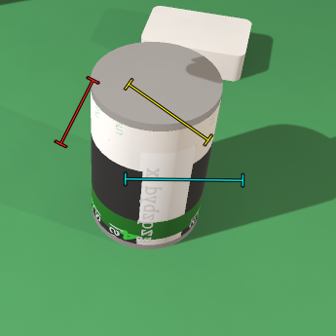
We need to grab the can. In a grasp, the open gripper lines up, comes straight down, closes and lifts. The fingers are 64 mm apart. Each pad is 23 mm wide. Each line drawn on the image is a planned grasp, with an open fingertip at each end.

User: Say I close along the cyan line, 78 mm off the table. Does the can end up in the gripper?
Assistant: No
